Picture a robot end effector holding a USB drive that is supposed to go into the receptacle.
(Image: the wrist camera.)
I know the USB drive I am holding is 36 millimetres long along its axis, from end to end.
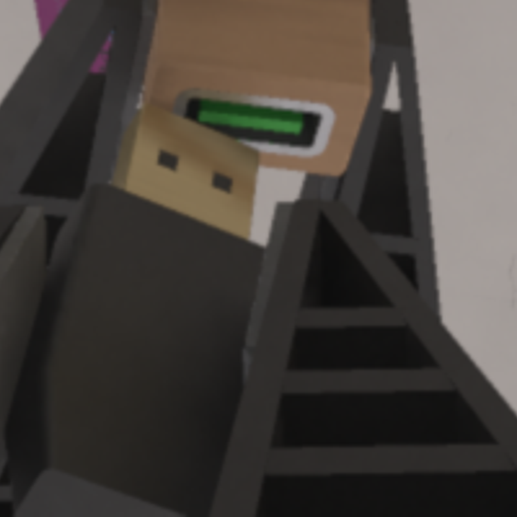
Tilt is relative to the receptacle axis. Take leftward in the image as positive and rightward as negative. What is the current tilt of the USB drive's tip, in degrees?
-3°

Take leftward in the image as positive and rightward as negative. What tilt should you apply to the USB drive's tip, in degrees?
3°

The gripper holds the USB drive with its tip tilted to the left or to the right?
The tip is tilted to the right.

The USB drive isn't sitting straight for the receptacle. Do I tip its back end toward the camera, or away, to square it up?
Away

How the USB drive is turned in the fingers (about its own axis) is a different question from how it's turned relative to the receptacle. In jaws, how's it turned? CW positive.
+30°

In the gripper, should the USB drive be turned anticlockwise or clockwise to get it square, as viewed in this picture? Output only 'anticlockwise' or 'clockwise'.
anticlockwise

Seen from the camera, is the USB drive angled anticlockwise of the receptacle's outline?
No

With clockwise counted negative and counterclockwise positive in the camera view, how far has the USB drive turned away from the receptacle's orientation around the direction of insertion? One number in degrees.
-15°

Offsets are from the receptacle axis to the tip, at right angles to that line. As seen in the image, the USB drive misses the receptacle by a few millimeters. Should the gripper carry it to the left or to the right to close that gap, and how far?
To the right, 5.3 mm
